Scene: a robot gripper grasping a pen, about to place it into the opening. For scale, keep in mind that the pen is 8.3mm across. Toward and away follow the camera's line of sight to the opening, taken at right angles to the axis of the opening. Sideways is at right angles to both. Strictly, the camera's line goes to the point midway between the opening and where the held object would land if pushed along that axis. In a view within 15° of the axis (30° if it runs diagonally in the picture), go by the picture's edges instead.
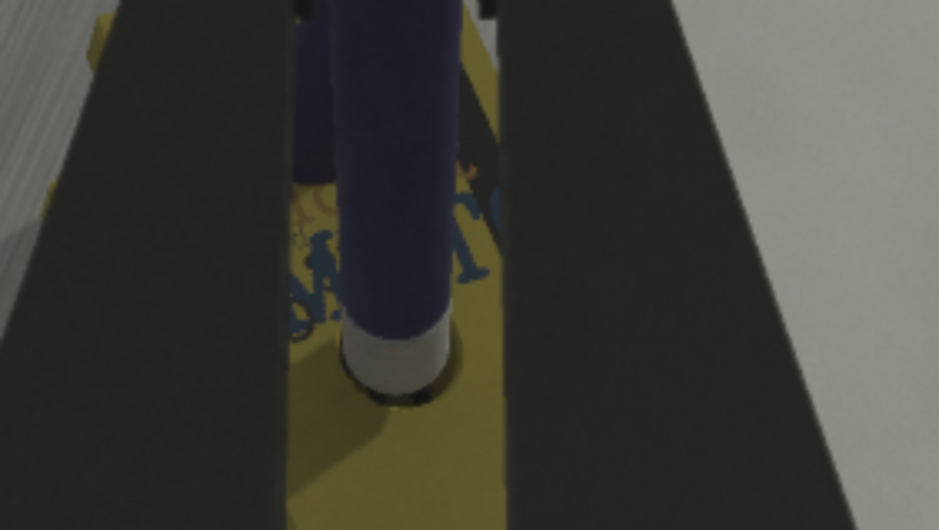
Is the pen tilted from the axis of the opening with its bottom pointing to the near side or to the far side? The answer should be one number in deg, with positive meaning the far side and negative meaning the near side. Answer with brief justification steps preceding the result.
Bottom at [396, 348]
50 mm back along its center line: [396, 48]
If it were straight, that would be at [572, 32]
The difference has a component of 89.5 px to the near side
At about 13.0 px/mm, that's 89.5 / 13.0 = 6.9 mm
Its rear end leans asin(6.9 / 50) = 8° that way, so its bottom points to the far side
Final answer: 8

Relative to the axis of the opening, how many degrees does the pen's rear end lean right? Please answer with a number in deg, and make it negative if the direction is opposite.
-11

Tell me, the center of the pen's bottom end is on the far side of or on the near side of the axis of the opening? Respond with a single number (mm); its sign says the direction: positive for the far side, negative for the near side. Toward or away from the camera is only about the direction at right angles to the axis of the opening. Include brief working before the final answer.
Bottom at [396, 348], opening at [399, 348]
Gap along the axis ≈ 1.9 mm
Pushed straight in, it lands at [390, 358]
Its miss has a component of 13.0 px to the near side
Scale that way ≈ 11.35 px/mm
Offset = 13.0 / 11.35 = 1.1 mm
Final answer: -1.1
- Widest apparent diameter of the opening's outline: 122 px
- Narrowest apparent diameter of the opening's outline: 108 px
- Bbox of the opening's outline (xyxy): [340, 292, 458, 405]
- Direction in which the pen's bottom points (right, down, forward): [0.00, 0.54, 0.84]
